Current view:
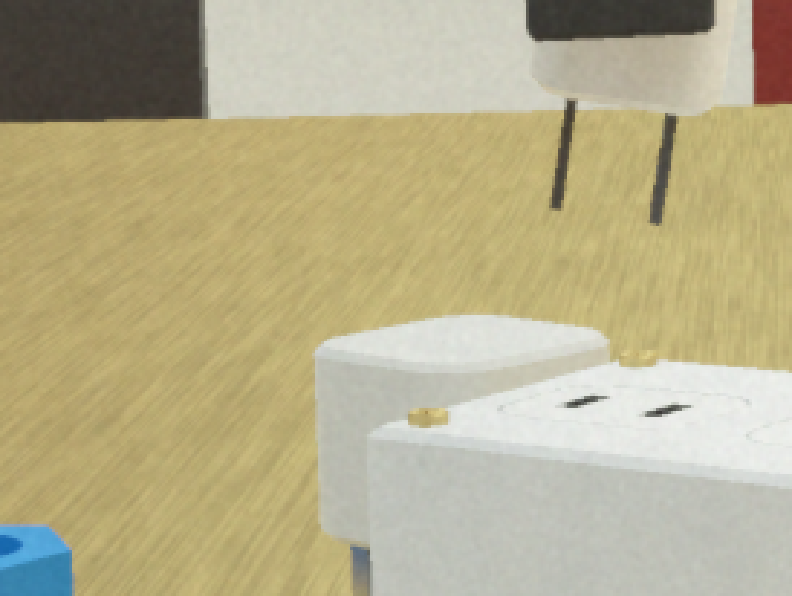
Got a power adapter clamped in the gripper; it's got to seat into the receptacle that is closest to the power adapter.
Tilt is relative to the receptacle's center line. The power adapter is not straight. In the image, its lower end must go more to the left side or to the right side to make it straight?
right
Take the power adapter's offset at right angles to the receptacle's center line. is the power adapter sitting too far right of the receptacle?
no
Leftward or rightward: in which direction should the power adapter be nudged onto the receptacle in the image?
Rightward
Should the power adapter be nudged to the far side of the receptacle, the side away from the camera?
No
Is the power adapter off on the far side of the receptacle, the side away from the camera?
Yes
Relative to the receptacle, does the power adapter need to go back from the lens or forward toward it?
Forward toward the lens, 4 mm.
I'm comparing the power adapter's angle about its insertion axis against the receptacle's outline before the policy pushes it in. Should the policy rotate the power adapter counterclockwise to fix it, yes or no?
No.
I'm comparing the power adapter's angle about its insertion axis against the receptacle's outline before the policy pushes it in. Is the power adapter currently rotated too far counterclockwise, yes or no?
Yes.
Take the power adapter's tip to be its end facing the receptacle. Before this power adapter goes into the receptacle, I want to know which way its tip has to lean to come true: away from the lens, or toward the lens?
Toward the lens
